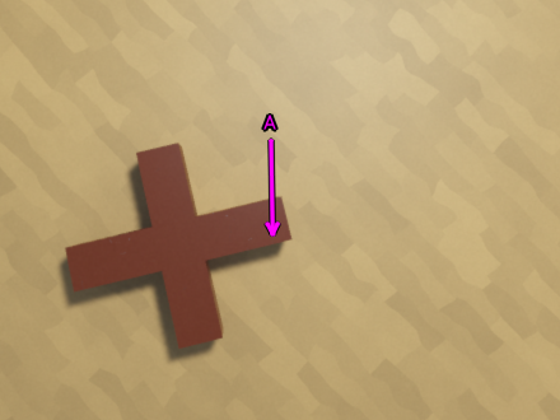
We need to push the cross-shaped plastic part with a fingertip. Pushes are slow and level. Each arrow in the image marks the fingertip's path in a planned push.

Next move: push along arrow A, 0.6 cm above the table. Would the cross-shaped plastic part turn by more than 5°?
Yes
